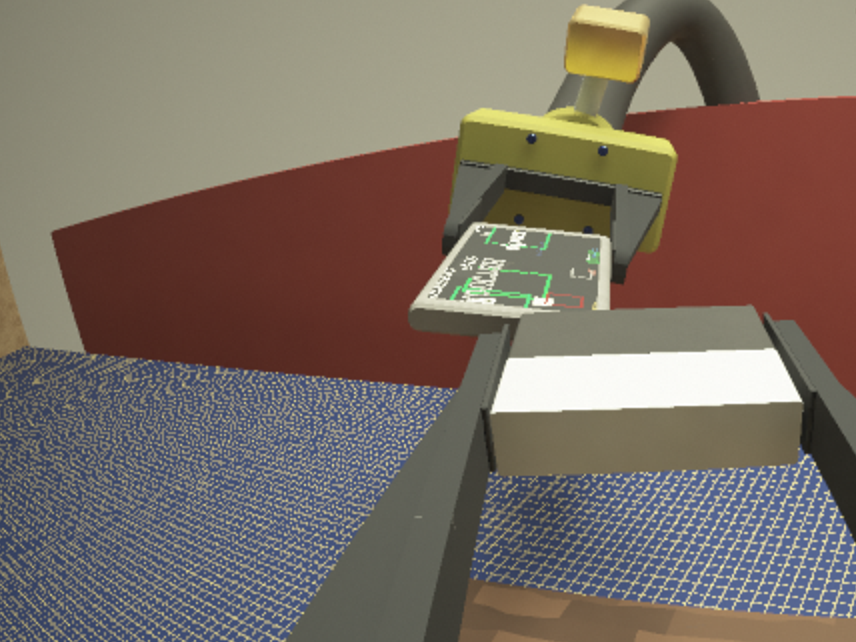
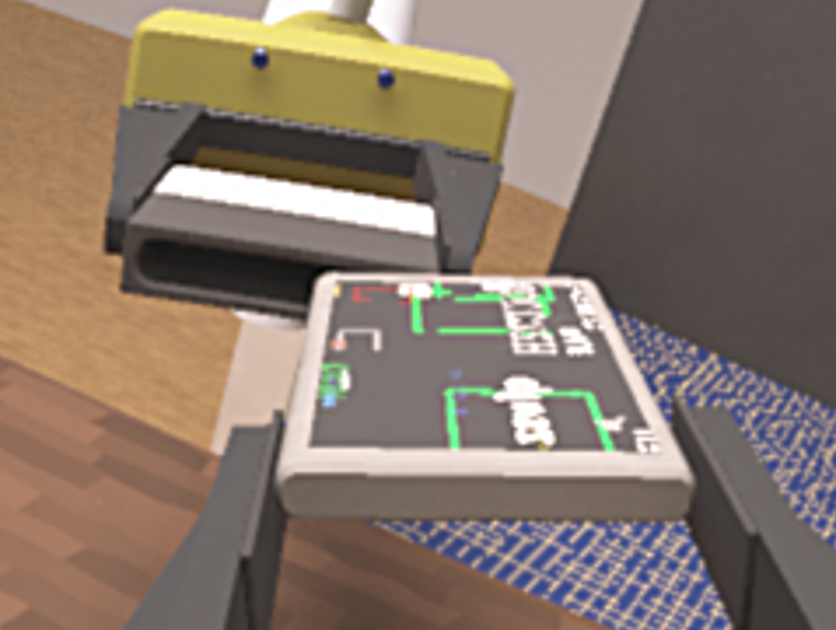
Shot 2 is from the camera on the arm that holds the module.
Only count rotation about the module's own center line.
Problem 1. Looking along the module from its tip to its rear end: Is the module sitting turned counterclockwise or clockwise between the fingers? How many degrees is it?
4 degrees counterclockwise
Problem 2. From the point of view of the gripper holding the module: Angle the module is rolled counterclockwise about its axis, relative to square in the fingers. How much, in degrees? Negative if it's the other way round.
-4
